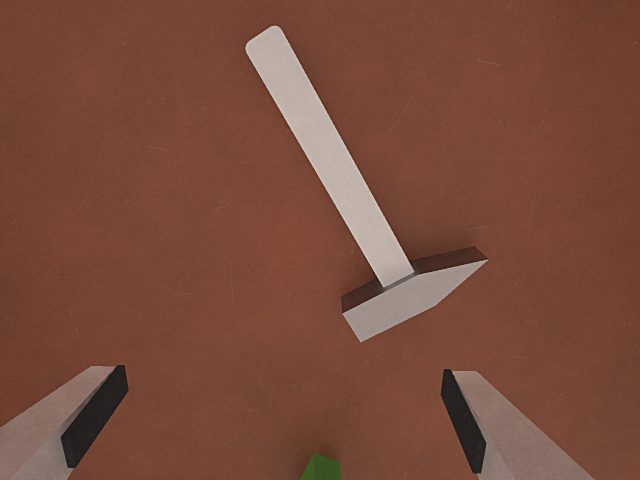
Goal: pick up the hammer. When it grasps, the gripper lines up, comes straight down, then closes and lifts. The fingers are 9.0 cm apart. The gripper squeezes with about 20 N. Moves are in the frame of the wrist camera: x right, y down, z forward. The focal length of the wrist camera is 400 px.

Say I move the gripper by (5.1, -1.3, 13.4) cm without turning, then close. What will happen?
It's held firmly, and lifts cleanly.

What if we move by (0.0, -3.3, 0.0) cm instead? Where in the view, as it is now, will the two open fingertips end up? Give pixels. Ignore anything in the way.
(127, 262) and (441, 266)

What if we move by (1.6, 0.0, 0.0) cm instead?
(183, 377) and (497, 381)

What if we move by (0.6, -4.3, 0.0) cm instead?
(150, 227) and (464, 231)
